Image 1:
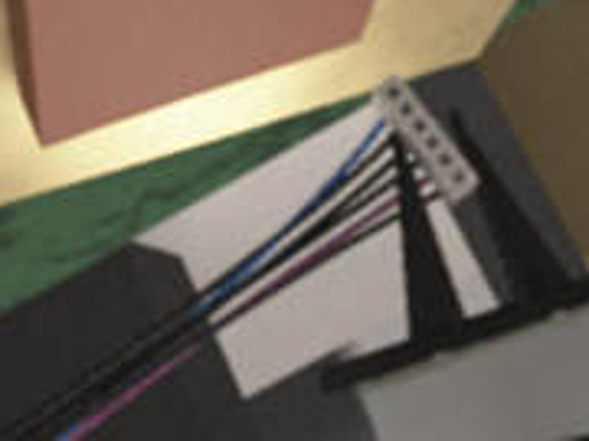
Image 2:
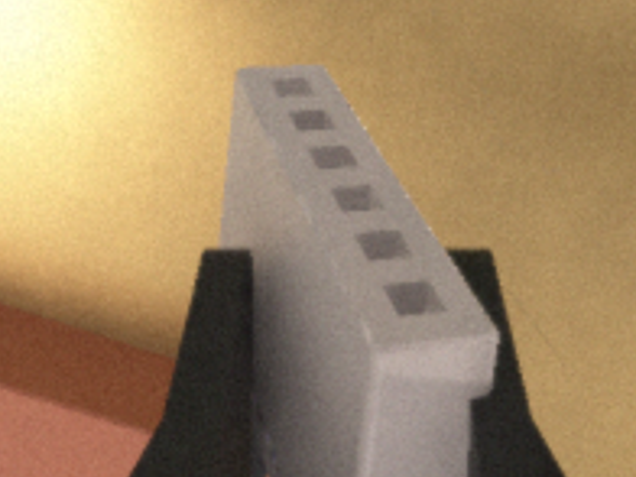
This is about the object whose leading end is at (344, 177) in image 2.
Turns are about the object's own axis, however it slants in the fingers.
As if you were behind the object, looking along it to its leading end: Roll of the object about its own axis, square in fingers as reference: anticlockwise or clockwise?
Clockwise
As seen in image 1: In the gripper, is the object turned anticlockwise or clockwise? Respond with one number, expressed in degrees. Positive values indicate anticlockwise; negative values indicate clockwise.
18
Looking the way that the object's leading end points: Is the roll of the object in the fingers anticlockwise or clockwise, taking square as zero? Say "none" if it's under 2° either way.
Clockwise
